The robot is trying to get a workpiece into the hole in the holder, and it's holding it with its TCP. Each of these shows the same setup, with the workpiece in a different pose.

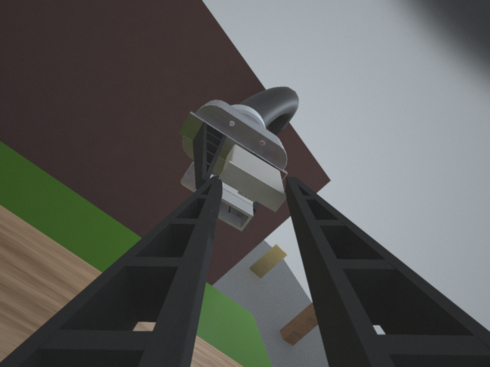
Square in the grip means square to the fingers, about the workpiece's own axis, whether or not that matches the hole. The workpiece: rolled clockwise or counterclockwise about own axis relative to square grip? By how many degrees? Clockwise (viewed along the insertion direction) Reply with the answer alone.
31.8° clockwise
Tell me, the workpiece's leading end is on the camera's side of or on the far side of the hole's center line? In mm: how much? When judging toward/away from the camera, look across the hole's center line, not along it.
29.8 mm to the camera's side
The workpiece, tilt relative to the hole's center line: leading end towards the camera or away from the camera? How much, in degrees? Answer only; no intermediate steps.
2.9° towards
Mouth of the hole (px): (224, 210)
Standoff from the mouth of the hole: 3.4 mm

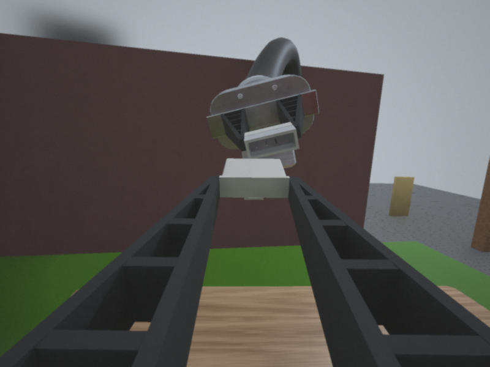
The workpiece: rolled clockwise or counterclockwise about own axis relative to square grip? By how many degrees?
0.0°
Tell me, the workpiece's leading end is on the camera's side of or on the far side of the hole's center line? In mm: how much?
2.6 mm to the far side
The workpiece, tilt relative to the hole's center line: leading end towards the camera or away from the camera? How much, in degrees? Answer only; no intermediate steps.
0.3° away
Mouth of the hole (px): (271, 144)
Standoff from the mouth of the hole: 24.7 mm

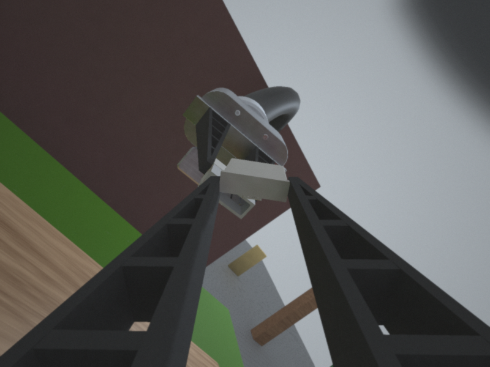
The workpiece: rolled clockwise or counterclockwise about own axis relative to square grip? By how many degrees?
7.5° clockwise
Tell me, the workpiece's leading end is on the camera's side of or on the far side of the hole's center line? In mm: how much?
17.5 mm to the camera's side
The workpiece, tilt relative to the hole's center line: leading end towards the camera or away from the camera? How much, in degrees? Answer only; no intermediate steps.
4.5° away
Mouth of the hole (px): (226, 196)
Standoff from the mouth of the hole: 3.3 mm

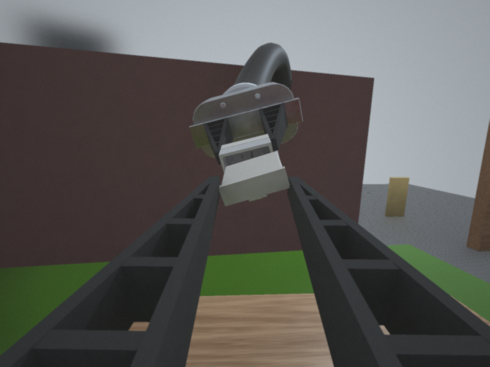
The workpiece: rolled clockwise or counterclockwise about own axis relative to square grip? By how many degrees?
18.3° counterclockwise
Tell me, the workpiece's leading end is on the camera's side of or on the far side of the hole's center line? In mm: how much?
1.3 mm to the camera's side
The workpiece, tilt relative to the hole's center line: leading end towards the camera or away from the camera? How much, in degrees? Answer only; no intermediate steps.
0.2° towards
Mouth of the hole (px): (247, 158)
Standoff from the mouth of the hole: 18.4 mm
